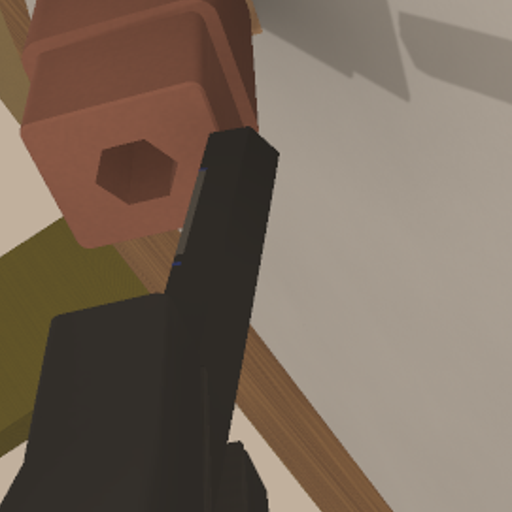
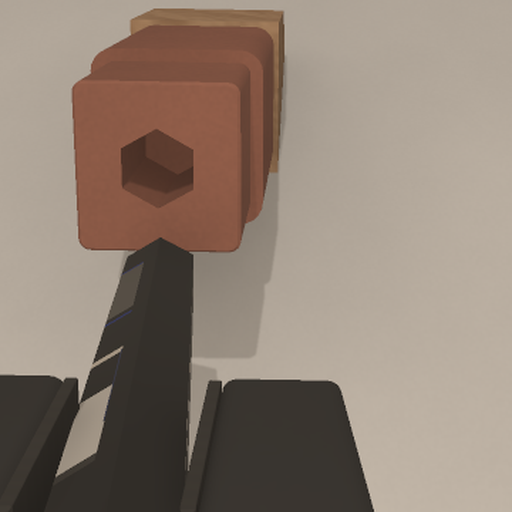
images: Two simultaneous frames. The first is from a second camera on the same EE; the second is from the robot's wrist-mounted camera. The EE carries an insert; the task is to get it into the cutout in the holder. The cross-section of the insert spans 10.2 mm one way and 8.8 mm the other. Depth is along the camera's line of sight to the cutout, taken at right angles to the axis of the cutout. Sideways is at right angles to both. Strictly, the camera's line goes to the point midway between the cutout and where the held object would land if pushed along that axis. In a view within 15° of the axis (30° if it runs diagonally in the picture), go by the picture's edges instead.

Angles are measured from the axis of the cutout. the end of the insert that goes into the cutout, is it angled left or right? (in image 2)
left
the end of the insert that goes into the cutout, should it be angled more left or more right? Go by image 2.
right
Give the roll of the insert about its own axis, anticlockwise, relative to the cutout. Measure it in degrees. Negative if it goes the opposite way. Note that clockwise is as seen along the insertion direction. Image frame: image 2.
0.0
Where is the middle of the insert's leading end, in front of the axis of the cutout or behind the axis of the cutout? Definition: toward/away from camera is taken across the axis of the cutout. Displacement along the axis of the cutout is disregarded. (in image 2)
behind
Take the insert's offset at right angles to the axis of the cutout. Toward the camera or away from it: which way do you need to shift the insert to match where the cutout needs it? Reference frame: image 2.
Toward
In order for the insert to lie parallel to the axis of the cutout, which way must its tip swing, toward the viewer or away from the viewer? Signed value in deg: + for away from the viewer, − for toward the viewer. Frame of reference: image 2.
-9.7
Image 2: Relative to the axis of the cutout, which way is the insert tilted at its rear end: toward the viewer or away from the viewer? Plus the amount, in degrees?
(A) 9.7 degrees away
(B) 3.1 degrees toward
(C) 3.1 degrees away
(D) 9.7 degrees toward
D
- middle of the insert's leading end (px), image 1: (239, 159)
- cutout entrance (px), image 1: (136, 173)
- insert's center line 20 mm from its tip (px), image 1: (215, 262)
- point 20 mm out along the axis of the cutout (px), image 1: (127, 286)
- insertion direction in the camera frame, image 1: [0.03, -0.66, 0.75]
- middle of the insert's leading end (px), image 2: (160, 273)
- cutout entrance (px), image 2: (157, 169)
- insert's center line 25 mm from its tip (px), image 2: (148, 347)
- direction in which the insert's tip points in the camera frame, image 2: [-0.14, -0.09, 0.99]
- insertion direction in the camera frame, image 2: [0.00, -0.21, 0.98]
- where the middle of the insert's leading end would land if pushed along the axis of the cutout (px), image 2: (165, 264)
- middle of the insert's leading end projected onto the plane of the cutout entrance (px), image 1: (238, 143)
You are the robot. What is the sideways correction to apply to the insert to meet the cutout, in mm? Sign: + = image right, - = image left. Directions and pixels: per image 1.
-13 mm
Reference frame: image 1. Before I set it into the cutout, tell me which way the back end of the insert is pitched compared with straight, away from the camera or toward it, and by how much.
Toward the camera by 5.5°
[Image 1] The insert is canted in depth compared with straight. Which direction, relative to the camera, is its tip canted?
Away from the camera
